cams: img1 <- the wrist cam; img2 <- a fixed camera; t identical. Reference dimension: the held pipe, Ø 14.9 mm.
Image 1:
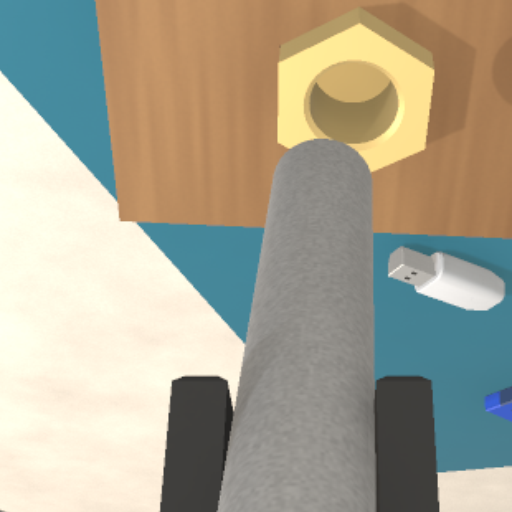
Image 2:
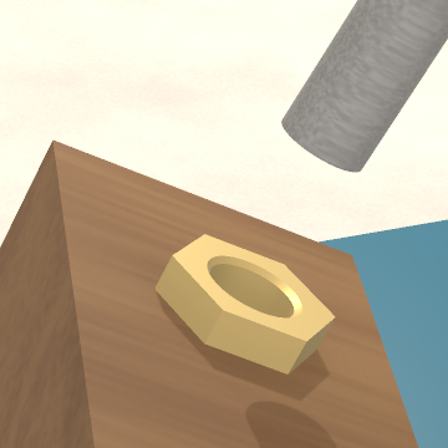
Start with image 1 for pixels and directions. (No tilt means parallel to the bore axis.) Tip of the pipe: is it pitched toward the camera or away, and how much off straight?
Away, 4°

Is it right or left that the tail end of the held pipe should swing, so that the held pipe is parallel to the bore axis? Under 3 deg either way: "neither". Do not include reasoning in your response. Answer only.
neither

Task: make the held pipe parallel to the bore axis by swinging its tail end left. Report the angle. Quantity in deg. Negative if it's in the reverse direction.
-1

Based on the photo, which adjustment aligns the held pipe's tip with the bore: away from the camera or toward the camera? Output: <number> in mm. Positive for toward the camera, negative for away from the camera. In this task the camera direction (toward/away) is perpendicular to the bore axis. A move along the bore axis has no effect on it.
0

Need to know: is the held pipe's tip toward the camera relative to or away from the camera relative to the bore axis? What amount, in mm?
0 mm
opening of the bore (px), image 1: [353, 107]
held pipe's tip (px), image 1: [322, 184]
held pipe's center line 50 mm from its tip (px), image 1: [305, 402]
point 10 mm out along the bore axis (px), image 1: [354, 136]
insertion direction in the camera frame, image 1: [0.01, -0.64, 0.77]
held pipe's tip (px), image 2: [321, 144]
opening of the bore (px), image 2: [254, 286]
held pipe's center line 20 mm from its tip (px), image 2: [390, 38]
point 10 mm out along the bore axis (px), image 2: [283, 235]
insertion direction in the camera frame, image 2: [-0.40, 0.77, 0.49]
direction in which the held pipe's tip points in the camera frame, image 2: [-0.47, 0.76, 0.45]
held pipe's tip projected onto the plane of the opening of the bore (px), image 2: [251, 272]
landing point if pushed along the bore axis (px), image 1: [325, 105]

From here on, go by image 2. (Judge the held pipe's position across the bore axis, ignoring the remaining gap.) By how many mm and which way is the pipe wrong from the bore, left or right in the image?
2 mm left
